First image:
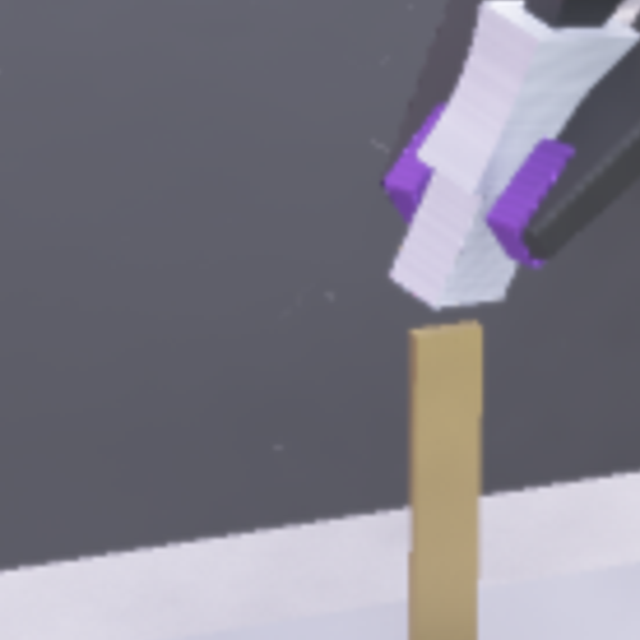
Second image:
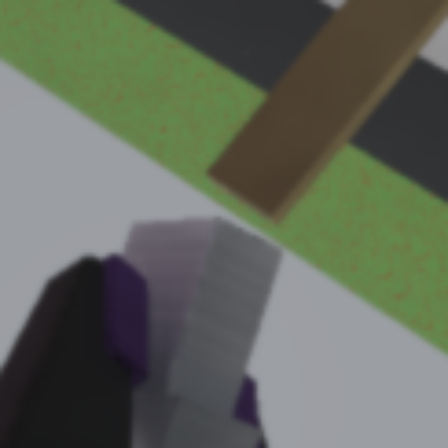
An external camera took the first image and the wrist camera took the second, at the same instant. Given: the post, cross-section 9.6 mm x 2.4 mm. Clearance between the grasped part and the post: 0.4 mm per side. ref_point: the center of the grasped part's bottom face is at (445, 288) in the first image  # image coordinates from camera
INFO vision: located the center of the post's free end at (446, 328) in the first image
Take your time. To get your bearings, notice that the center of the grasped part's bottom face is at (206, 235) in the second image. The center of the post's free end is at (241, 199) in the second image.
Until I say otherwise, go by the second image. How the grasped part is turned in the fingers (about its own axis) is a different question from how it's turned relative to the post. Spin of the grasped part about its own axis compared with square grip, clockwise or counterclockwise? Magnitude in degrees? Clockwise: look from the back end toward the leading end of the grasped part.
counterclockwise, 2.6 deg

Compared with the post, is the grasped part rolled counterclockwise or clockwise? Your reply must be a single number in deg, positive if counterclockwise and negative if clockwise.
+30.6

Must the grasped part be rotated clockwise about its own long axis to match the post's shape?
yes

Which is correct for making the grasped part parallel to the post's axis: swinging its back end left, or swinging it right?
left

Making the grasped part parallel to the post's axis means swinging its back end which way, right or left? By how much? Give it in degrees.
left, 20.5 deg

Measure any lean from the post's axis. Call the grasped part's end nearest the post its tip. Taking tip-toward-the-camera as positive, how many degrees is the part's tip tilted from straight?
-6.4 degrees

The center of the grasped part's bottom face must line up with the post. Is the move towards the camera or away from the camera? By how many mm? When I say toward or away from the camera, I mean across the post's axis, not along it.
away, 1 mm

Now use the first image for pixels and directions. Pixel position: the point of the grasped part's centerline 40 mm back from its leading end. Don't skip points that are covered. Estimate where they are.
(556, 34)

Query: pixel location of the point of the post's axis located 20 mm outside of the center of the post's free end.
(447, 196)

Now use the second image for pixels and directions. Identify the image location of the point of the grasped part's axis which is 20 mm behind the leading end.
(147, 418)

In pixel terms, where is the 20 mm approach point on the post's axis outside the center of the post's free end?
(120, 348)

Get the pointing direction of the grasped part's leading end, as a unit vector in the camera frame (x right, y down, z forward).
[0.31, -0.94, 0.15]

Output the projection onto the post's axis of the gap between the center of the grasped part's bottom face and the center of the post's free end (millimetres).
5 mm

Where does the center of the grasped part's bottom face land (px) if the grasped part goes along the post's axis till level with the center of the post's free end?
(239, 195)

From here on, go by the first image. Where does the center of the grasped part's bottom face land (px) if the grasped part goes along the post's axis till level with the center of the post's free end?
(445, 324)

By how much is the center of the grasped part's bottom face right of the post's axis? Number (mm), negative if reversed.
0
